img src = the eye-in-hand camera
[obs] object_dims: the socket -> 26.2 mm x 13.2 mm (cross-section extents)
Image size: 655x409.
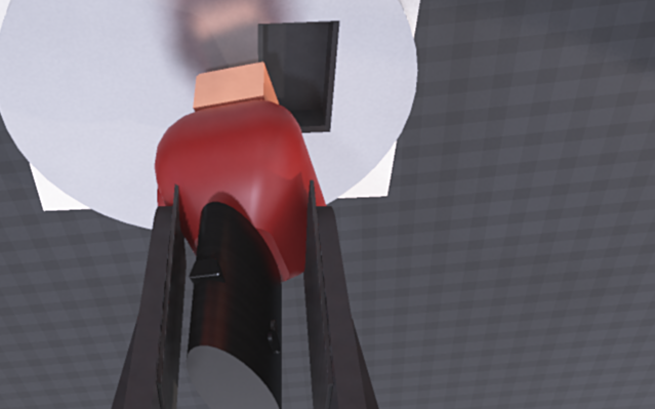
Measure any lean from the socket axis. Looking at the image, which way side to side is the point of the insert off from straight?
Right
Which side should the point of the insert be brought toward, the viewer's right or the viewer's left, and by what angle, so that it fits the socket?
The viewer's left, 5°
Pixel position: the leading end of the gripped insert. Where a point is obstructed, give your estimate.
(249, 112)
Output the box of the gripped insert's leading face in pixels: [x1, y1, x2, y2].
[199, 61, 294, 156]
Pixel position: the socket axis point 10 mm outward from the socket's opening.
(301, 114)
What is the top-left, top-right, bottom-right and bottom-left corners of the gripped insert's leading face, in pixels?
(199, 73), (263, 61), (294, 147), (237, 156)
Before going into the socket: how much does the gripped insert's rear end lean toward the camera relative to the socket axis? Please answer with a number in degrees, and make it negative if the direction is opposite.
-5
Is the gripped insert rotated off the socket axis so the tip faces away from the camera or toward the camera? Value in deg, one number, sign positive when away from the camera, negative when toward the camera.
-5
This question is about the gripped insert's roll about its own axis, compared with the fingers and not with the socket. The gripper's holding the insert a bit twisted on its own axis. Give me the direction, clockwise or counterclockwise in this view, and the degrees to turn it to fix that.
Clockwise, 16°
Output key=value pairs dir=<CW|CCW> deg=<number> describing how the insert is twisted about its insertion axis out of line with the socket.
dir=CCW deg=15
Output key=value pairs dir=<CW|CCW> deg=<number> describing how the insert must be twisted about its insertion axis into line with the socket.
dir=CW deg=15
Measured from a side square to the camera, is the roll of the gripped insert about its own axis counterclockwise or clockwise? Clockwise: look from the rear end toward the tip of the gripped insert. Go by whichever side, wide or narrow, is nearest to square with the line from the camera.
Counterclockwise
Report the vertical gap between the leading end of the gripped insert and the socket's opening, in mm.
5.2 mm
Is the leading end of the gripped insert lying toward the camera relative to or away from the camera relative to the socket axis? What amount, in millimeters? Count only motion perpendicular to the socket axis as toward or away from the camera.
Away, 2.1 mm
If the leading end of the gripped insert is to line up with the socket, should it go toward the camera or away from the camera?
Toward
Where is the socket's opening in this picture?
(296, 81)
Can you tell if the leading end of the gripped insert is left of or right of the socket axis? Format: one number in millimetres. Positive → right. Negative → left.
-9.9
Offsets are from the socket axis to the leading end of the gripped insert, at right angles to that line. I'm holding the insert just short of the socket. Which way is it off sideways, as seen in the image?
Left.
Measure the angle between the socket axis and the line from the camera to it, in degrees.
39°
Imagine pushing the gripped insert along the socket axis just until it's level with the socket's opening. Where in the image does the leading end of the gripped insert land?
(248, 95)
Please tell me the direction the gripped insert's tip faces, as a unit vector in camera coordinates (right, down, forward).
[0.05, -0.74, 0.67]
